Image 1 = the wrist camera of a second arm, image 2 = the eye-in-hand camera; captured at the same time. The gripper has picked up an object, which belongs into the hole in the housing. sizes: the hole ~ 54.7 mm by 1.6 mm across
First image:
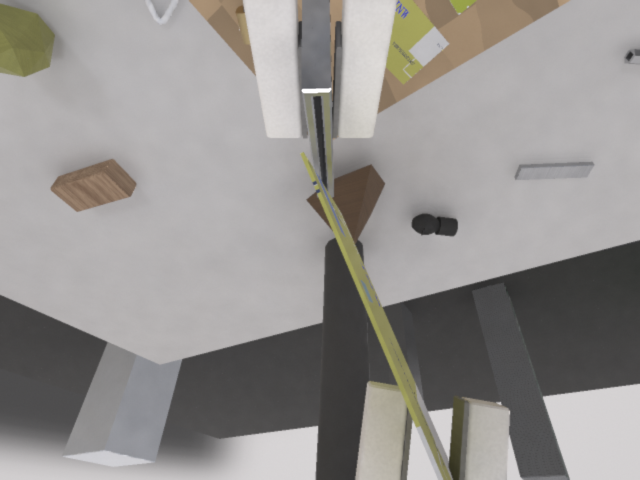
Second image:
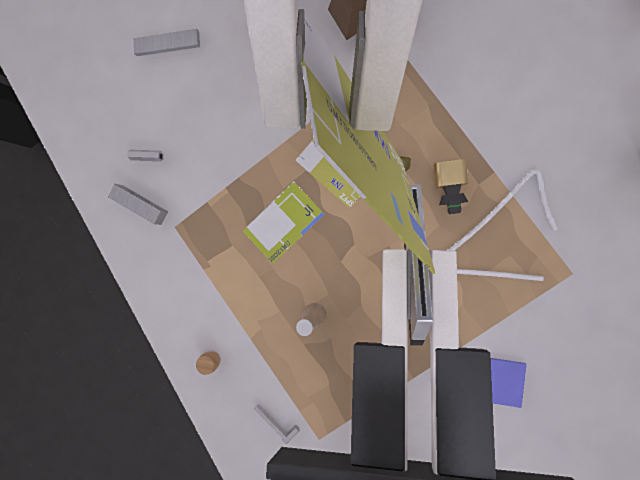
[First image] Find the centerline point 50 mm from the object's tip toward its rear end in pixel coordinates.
(394, 350)
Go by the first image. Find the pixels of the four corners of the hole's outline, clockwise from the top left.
(313, 99), (321, 99), (327, 194), (323, 195)
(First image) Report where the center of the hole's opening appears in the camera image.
(322, 159)
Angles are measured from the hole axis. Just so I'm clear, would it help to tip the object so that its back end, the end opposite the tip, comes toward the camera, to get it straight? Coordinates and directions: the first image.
No
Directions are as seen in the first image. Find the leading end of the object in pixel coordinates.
(325, 189)
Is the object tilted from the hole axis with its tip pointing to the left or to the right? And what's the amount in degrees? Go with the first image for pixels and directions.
left, 21°
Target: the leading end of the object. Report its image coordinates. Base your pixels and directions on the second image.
(416, 212)
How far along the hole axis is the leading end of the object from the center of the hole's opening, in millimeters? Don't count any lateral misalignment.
3.3 mm
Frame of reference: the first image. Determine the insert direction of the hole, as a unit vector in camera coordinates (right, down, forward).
[-0.01, -0.97, 0.25]
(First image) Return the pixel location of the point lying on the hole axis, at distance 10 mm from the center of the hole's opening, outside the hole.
(322, 194)
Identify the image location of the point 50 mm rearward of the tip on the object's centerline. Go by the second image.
(365, 144)
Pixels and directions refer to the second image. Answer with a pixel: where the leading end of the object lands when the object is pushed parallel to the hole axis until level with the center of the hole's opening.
(416, 216)
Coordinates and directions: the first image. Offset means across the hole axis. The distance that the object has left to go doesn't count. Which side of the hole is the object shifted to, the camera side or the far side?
The far side, 13.6 mm.
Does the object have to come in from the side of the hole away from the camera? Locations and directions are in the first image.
Yes
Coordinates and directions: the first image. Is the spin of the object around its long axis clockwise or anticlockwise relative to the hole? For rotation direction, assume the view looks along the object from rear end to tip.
anticlockwise
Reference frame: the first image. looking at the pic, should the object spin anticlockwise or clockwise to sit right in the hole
clockwise
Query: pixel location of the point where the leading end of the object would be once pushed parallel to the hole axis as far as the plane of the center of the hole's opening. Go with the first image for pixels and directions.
(325, 179)
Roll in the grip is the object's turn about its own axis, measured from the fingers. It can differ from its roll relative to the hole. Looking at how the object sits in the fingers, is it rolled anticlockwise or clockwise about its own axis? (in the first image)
anticlockwise
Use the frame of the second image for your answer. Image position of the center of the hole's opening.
(419, 247)
